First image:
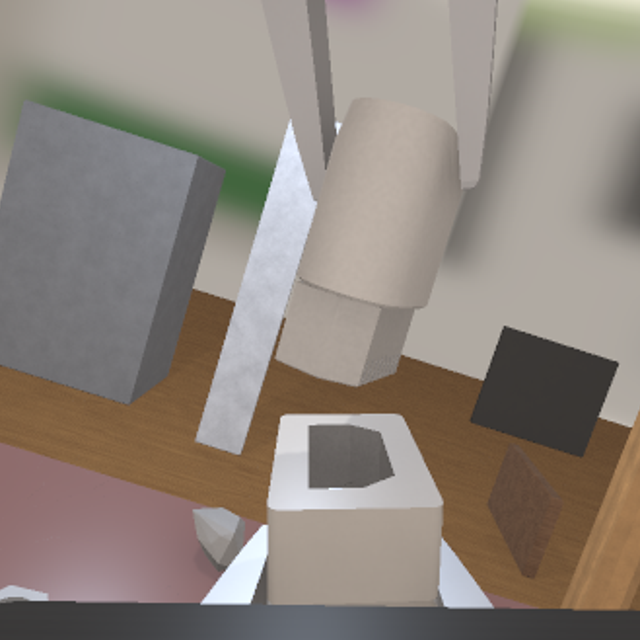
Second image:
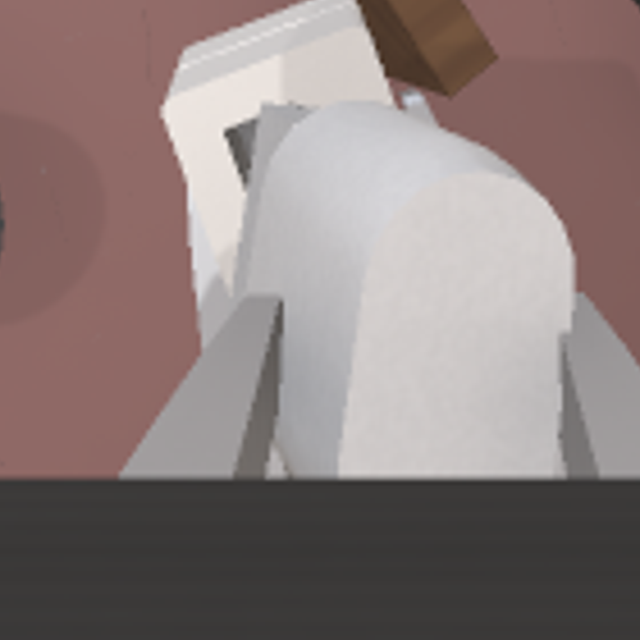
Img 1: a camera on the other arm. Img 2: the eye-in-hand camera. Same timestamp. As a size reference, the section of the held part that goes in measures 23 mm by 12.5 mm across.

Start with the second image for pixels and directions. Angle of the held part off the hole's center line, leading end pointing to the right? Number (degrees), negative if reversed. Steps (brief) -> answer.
Leading end at (303, 231)
30 mm back along its center line: (413, 332)
If it were straight, that would be at (313, 379)
The difference has a component of 105.0 px to the right
At about 13.89 px/mm, that's 105.0 / 13.89 = 7.6 mm
Its rear end leans asin(7.6 / 30) = 15° that way, so its leading end points to the left
So: -15
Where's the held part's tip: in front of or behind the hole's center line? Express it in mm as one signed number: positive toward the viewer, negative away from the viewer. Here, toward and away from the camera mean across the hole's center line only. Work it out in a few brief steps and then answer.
The second image: leading end at (303, 231), hole at (316, 209)
The first image: leading end at (343, 366), hole at (347, 452)
Let g be the gap along the axis, d the offset away from the second image's camera, and s the offset to the right in the second image
s ≈ -1.5 mm
In the second image it looks 1.8 mm out along the axis: 0.32 g + 0.95 d + 0.02 s = 1.8
In the first image it looks 13.4 mm out along the axis: 0.91 g - 0.41 d - 0.08 s = 13.4
Solving: g = 13.4 mm, d = -2.6 mm
So: 2.6
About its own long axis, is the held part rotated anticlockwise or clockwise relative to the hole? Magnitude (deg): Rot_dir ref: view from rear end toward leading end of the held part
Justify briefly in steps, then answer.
Across its leading end, its midline runs from (284, 357) to (322, 108)
Matched to the hole, that would run from (344, 342) to (262, 119)
So it's rolled about 30° clockwise
So: clockwise, 30°
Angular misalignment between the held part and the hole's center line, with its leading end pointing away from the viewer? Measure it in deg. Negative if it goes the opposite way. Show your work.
Leading end at (303, 231)
30 mm back along its center line: (413, 332)
If it were straight, that would be at (313, 379)
The difference has a component of 26.5 px toward the viewer
At about 13.91 px/mm, that's 26.5 / 13.91 = 1.9 mm
Its rear end leans asin(1.9 / 30) = 4° that way, so its leading end points away from the viewer
So: 4
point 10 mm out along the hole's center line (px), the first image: (349, 392)
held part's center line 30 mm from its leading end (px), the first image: (397, 186)
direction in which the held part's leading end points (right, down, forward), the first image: [-0.28, 0.95, 0.12]
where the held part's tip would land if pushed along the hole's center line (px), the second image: (301, 186)
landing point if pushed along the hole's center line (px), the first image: (342, 444)
